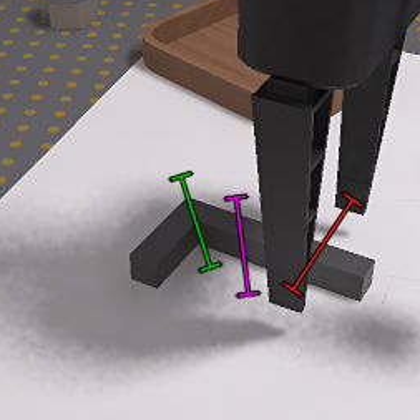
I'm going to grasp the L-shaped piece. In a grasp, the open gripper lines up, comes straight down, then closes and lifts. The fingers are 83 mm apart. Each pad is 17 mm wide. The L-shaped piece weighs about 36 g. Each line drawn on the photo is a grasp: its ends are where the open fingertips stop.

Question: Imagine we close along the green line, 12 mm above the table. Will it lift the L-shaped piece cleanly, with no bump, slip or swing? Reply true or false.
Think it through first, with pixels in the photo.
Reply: Open fingertips: [181, 176] and [210, 267]
Way in: clear.
The fingers overlap it by 4 mm from their tips.
Width at the pads: 30 mm
Once gripped, the pads press on it about 20° from head-on.
Weight: about 36 g
Center of mass: [241, 247], 32 mm horizontally from the middle of where it's gripped
The pads can hold that.
Answer: true
